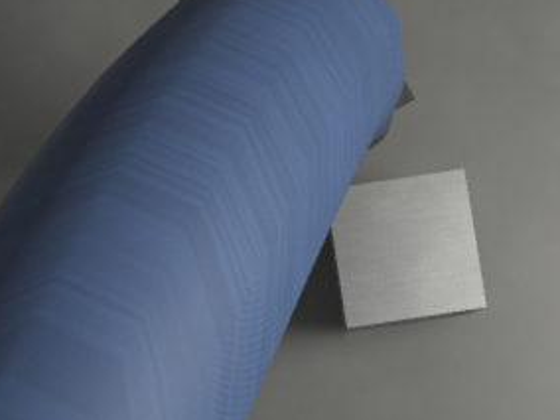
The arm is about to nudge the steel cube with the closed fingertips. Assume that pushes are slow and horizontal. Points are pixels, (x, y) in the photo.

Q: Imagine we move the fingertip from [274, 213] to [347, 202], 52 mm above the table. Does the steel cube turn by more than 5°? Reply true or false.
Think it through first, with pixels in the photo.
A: In the photo, it goes mostly right.
The center of mass is at [401, 255]. Projected to the push's height, it's at [404, 250].
The push's line passes above the center of mass.
Pushing right, above the center of mass, turns it clockwise.
Answer: true
